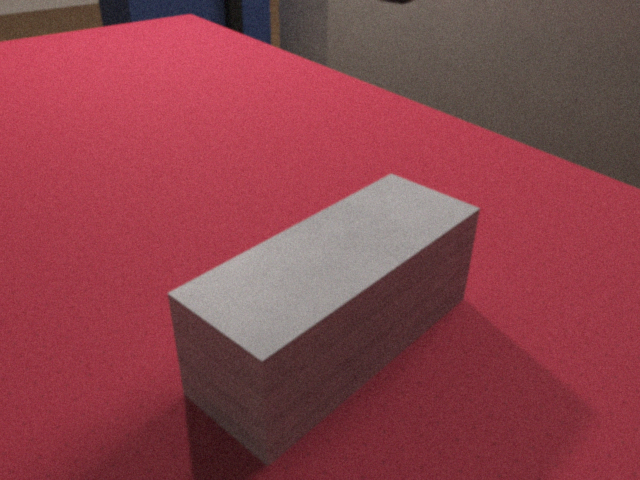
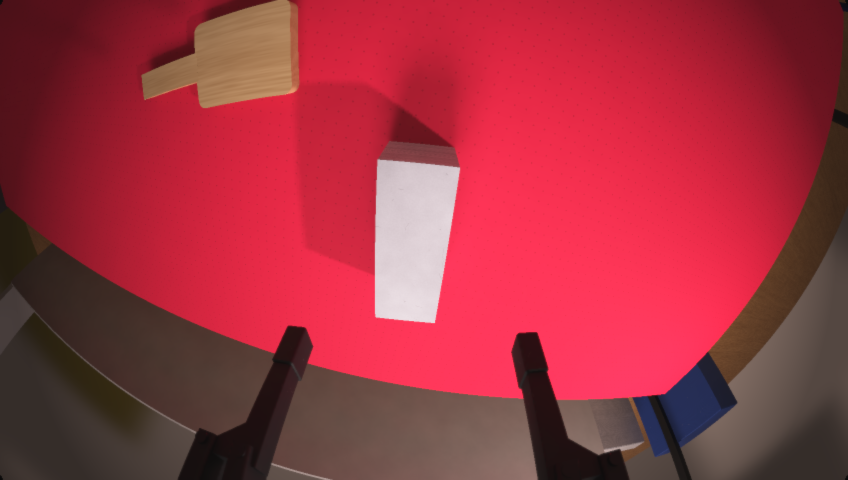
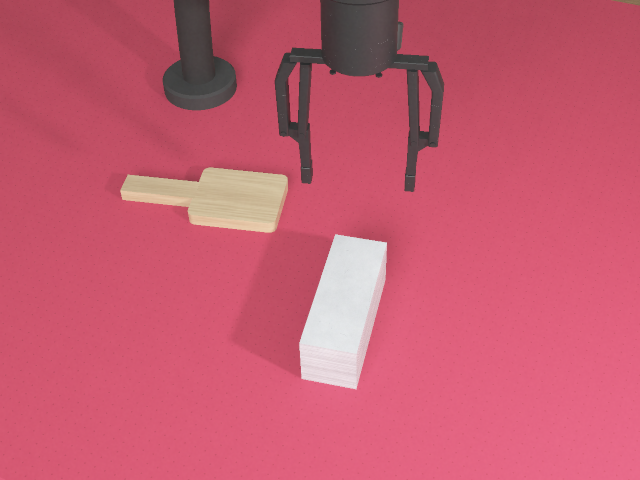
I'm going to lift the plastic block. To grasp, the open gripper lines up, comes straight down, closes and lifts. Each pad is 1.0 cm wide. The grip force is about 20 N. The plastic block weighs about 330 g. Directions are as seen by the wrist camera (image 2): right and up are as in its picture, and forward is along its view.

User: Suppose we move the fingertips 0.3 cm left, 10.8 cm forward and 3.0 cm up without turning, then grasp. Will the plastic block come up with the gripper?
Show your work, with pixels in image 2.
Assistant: Open fingertips: [359, 251] and [467, 252]
Their height above the table: 5.0 cm
Way in: clear.
The fingers overlap it by 0.3 cm from their tips.
Width at the pads: 5.1 cm
Once gripped, the pads press on it about 5° from head-on.
Weight: about 330 g
Center of mass: [412, 236], 0.1 cm horizontally from the middle of where it's gripped
The pads can hold that.
Answer: Yes.

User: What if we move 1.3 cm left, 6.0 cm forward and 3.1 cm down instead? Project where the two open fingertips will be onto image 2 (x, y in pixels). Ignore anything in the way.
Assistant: [329, 354] and [460, 360]

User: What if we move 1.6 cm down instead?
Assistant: [314, 374] and [510, 380]

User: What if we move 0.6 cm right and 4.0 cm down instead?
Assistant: [332, 421] and [517, 425]

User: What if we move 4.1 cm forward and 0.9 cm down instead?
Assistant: [339, 329] and [489, 332]
